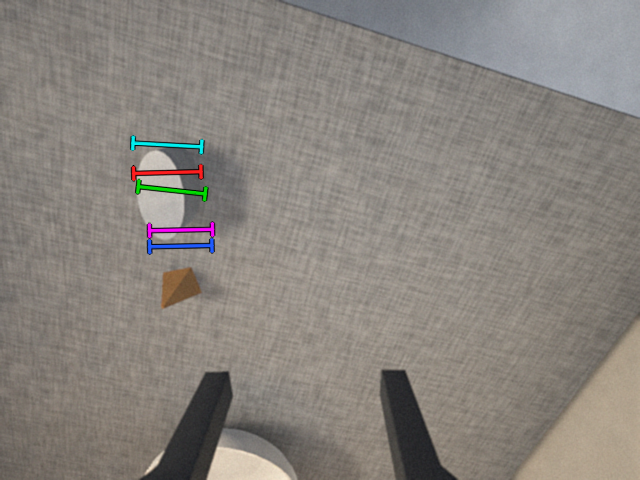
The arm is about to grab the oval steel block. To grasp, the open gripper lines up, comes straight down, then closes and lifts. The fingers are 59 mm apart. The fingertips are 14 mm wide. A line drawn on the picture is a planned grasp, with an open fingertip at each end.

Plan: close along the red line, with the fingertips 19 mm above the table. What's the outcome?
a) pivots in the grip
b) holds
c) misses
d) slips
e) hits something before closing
b
